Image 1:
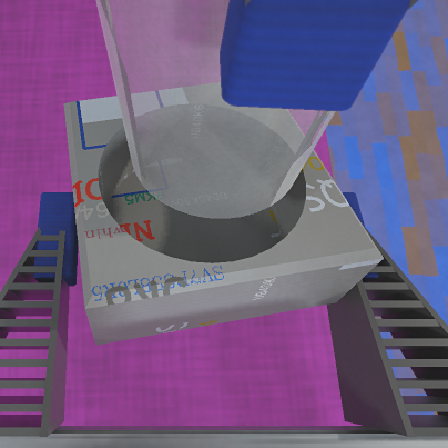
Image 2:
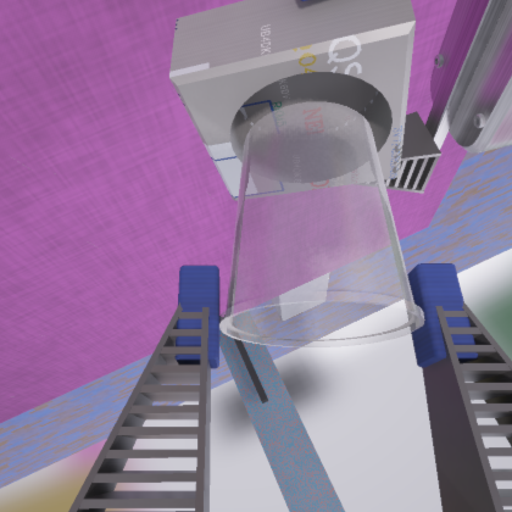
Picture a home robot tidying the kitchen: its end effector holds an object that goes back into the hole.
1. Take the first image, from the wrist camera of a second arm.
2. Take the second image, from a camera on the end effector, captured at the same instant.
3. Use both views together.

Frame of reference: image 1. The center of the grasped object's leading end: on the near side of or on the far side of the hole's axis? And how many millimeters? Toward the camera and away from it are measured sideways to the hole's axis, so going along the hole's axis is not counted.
Far side, 1.8 mm
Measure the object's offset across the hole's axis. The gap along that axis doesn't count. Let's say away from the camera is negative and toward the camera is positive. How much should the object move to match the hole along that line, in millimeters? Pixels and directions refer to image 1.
+1.8 mm
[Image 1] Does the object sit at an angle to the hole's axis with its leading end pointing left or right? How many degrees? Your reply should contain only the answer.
Right, 3°
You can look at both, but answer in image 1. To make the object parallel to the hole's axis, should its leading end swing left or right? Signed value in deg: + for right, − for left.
-3
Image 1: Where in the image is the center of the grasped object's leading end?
(212,150)
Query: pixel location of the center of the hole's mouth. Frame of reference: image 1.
(199,170)
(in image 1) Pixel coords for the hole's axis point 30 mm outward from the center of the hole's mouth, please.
(218,70)
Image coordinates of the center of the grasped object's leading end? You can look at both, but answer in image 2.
(306,146)
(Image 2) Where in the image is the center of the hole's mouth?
(308,136)
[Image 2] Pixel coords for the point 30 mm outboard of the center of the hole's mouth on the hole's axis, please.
(314,215)
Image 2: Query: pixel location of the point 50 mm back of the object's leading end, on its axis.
(315,297)
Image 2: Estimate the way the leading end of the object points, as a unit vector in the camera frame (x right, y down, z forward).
[0.02, -0.92, 0.39]
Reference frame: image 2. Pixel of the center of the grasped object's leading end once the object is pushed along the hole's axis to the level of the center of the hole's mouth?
(305,131)
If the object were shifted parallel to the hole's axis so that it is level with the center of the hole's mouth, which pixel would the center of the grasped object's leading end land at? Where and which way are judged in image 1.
(208,167)
